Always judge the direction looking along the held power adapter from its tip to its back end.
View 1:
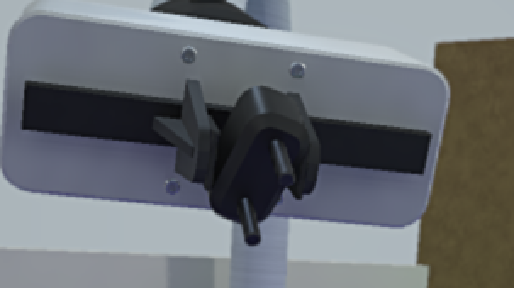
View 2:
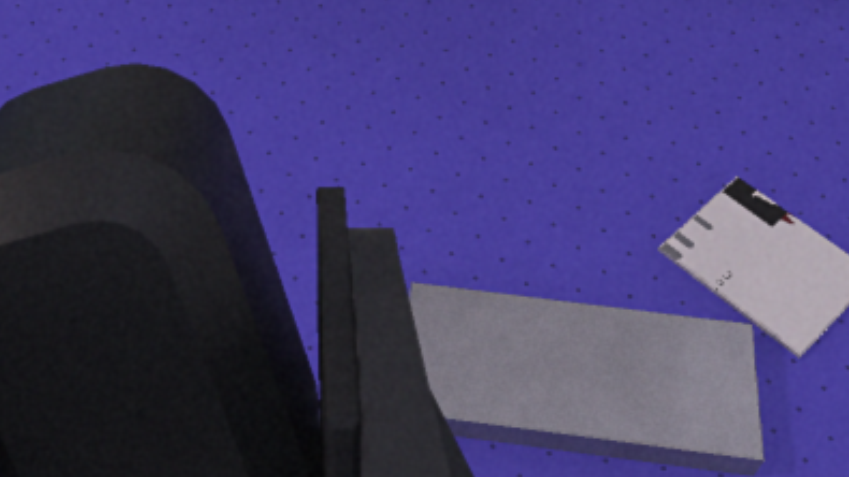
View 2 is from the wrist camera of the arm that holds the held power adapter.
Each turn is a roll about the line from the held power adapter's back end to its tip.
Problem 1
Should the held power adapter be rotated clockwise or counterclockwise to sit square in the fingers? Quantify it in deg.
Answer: Counterclockwise, 16 degrees

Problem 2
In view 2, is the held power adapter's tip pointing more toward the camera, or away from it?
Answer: Away

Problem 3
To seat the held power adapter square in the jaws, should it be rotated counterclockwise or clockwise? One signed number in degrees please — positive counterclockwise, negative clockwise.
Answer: +16
